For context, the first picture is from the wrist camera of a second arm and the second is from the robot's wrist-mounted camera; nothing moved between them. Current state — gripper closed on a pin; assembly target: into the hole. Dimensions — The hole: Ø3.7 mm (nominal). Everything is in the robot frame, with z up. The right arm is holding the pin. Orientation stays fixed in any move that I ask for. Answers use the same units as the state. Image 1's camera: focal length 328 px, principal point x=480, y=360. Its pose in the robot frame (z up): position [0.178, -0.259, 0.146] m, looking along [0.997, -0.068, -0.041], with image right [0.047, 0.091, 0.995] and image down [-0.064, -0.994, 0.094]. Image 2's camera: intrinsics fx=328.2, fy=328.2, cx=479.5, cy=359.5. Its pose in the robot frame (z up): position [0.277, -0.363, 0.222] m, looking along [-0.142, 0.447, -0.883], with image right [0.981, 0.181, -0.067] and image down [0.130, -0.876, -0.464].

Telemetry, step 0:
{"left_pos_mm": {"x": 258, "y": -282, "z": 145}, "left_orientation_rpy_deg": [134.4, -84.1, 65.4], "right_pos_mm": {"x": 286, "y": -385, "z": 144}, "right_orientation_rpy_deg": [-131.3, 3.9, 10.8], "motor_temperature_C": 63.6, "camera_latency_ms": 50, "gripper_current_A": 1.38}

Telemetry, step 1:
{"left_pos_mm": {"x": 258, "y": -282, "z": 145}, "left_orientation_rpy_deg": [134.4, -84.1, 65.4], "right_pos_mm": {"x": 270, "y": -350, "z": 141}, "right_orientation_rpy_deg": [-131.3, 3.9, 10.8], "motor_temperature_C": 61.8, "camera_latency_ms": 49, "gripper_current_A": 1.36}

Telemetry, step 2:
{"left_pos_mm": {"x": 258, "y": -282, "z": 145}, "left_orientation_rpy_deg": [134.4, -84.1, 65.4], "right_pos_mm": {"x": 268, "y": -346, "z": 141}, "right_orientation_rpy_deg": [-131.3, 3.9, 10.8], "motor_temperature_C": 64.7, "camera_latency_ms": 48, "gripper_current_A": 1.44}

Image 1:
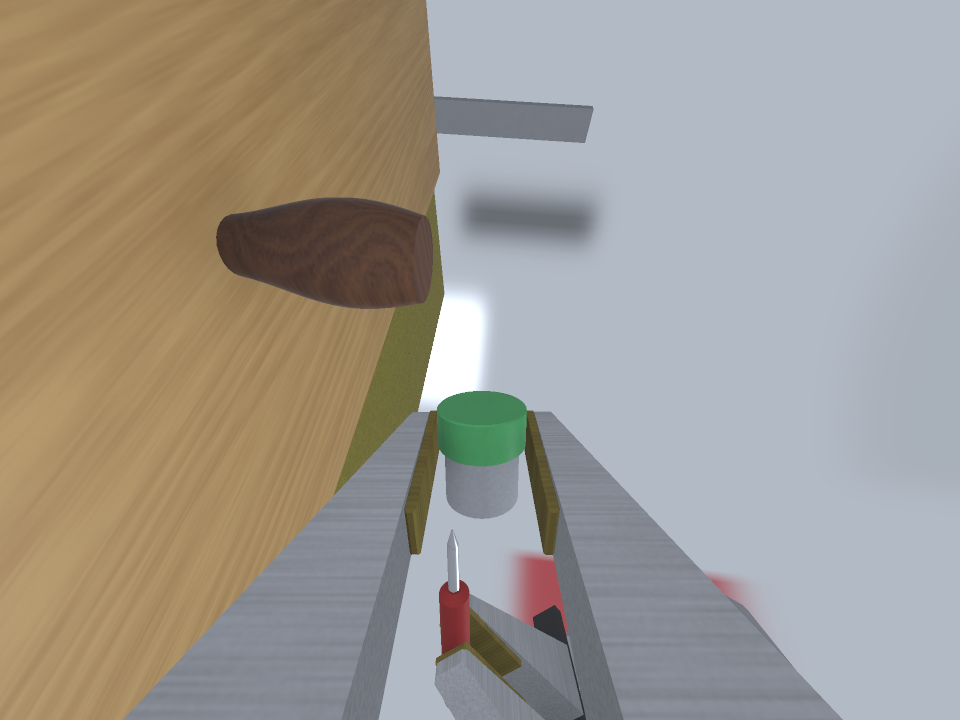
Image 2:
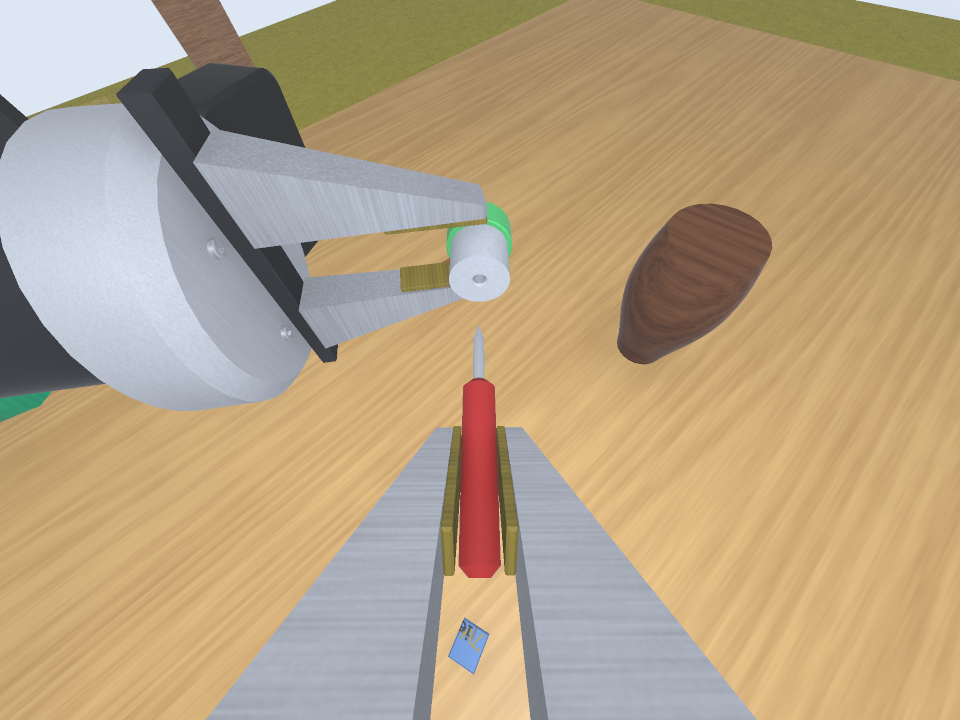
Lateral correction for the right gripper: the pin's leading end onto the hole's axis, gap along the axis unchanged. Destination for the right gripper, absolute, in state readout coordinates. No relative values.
{"x": 269, "y": -345, "z": 149}
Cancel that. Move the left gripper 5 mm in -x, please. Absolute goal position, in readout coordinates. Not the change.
{"x": 253, "y": -282, "z": 145}
